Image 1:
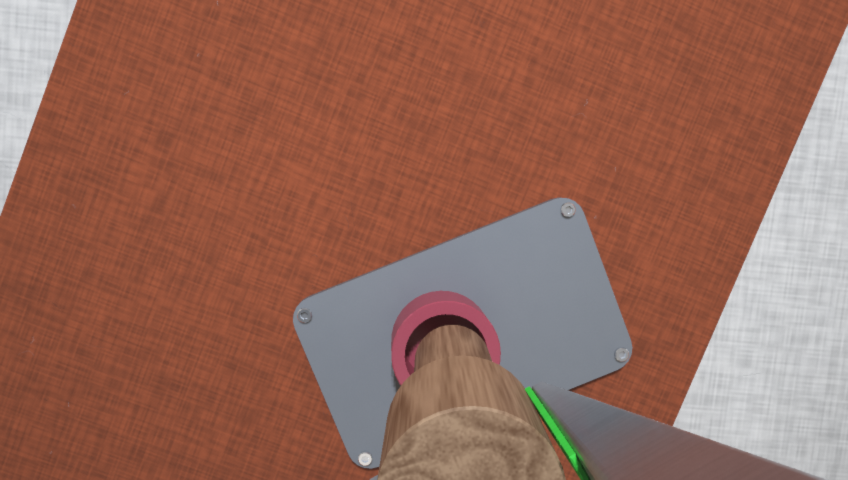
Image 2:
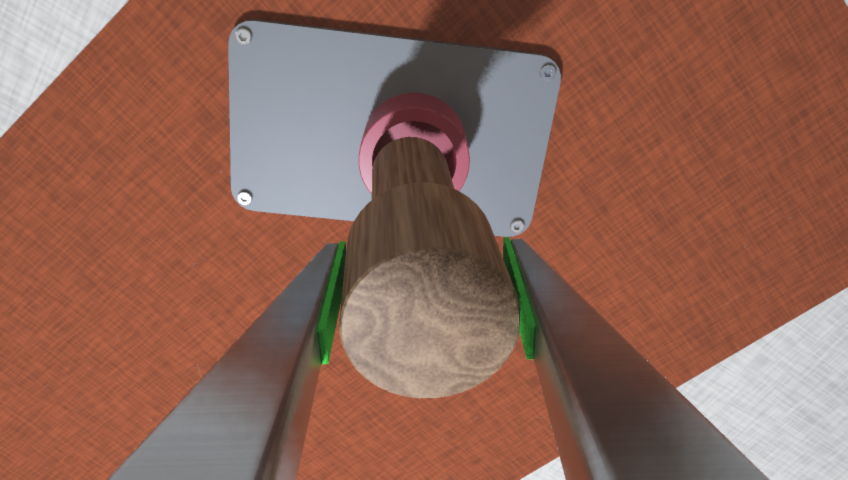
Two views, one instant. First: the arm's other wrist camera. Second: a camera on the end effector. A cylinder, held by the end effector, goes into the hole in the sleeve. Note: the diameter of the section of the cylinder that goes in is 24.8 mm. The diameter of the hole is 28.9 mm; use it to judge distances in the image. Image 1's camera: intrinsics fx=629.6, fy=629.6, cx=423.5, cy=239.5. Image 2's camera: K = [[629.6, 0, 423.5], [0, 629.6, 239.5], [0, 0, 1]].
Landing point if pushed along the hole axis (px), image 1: x=449, y=353
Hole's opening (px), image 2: x=414, y=162
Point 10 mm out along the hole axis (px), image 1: x=449, y=363
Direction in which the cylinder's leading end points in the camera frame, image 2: [-0.07, -0.45, 0.89]
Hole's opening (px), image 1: x=446, y=355
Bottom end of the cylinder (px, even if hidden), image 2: x=410, y=172
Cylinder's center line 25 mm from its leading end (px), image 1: x=455, y=386
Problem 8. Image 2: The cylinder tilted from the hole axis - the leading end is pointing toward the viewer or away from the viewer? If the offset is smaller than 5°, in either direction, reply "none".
none
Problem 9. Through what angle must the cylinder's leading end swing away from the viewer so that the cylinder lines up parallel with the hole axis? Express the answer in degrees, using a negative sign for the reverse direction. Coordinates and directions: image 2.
0
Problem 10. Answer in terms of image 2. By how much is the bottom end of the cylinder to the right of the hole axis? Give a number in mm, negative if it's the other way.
-1.3
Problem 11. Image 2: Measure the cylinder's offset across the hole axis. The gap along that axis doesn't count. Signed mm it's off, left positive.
1.3 mm
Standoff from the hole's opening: 9.3 mm
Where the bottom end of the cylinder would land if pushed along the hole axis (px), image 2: x=410, y=162
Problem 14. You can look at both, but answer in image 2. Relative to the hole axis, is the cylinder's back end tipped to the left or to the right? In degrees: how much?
Right, 3°
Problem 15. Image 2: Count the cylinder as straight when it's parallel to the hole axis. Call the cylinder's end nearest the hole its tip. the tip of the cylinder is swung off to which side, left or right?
left
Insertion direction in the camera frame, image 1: [-0.05, -0.09, 0.99]
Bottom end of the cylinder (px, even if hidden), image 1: x=452, y=360
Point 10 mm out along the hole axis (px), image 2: x=414, y=172
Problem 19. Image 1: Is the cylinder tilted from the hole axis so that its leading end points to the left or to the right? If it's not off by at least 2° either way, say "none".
Right
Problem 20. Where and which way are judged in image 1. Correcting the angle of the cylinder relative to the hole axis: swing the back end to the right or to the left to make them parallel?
Right
